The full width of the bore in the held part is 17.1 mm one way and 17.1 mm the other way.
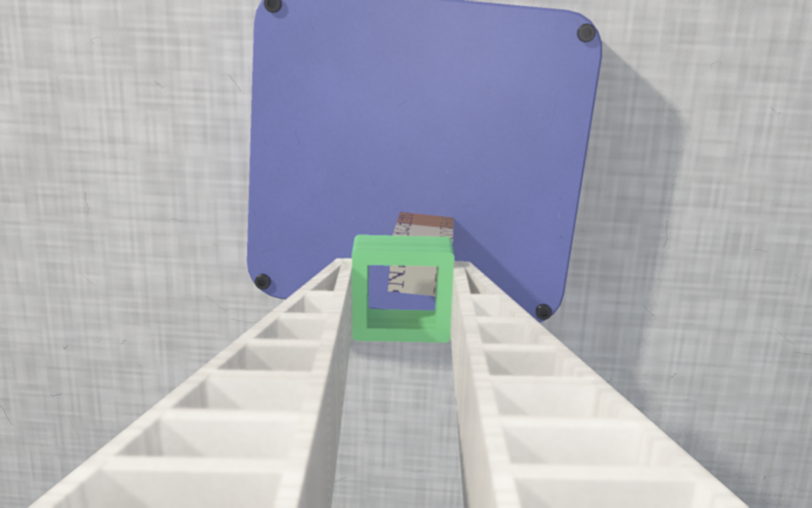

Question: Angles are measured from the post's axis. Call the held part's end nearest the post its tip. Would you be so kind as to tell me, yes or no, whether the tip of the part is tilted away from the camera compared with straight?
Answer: No

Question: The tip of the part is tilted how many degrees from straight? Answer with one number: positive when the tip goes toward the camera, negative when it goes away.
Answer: +5°

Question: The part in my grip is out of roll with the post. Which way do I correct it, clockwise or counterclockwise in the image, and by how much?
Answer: Clockwise, by 4°.

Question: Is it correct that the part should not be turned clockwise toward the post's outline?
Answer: No

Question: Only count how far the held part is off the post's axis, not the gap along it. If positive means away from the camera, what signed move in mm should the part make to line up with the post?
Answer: -1.8 mm

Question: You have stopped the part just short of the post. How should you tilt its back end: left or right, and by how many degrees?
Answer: Left, 5°

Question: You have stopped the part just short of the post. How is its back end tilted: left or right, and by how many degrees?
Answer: Right, 5°

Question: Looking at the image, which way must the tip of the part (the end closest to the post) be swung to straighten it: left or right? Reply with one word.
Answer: right

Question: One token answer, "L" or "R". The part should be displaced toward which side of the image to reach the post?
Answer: R
